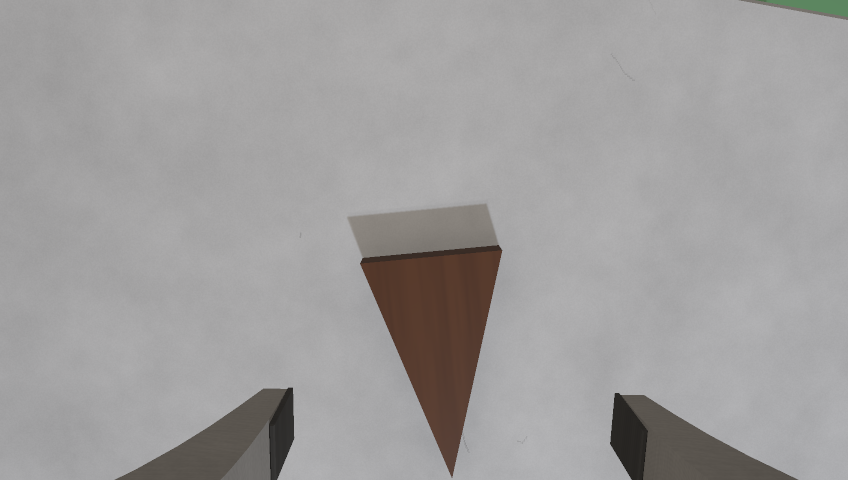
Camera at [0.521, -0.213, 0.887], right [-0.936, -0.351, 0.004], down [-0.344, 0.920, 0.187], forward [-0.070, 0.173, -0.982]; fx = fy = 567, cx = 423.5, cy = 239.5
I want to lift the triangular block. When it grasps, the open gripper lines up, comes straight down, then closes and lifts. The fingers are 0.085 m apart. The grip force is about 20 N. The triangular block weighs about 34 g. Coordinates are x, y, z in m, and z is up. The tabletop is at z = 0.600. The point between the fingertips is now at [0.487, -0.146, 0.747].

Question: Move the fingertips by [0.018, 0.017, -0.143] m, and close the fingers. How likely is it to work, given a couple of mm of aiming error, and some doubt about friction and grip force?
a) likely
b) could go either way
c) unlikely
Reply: c

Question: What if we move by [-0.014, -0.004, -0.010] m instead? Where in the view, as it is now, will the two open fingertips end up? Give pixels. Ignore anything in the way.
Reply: [353, 397] and [651, 402]

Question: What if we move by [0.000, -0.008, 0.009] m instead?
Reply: [295, 403] and [637, 409]
